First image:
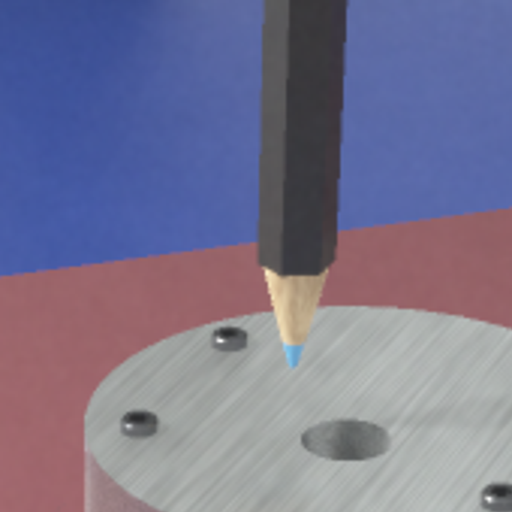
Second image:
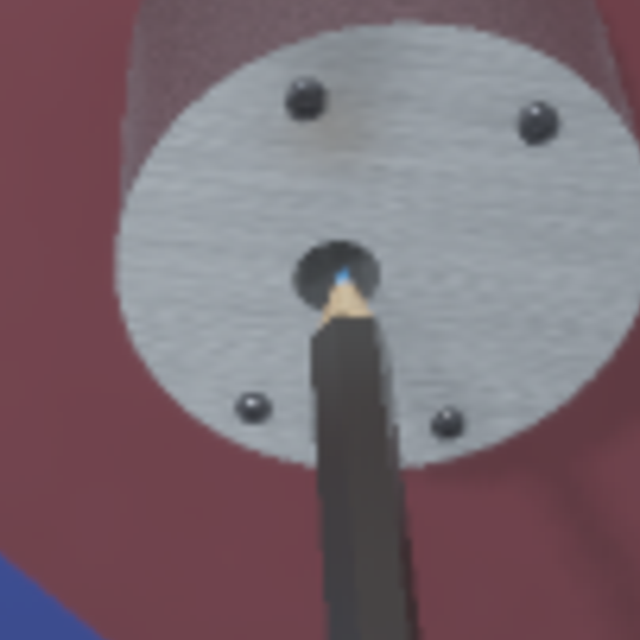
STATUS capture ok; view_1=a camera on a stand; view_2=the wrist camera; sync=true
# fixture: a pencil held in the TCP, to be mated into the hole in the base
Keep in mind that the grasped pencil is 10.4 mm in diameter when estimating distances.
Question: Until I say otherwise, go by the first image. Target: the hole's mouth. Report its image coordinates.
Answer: [346, 439]
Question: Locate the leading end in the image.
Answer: [293, 365]
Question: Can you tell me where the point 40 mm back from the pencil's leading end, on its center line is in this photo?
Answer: [303, 63]
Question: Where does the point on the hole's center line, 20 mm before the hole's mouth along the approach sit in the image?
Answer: [353, 299]
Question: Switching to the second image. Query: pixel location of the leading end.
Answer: [343, 274]
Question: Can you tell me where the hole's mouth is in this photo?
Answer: [336, 278]
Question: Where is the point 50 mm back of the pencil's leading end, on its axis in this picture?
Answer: [366, 546]
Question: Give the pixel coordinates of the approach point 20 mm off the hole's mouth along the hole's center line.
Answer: [343, 371]
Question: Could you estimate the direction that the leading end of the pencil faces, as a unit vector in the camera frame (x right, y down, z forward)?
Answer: [0.00, -0.77, 0.64]
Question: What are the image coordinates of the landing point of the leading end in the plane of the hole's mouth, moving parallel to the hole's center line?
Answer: [339, 230]
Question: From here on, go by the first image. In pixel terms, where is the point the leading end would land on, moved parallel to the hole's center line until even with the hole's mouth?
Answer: [290, 432]
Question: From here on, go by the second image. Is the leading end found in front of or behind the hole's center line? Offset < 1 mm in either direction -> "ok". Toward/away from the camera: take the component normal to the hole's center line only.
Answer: In front
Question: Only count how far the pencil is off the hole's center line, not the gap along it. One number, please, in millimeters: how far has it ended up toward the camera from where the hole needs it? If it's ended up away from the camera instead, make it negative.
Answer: +8 mm
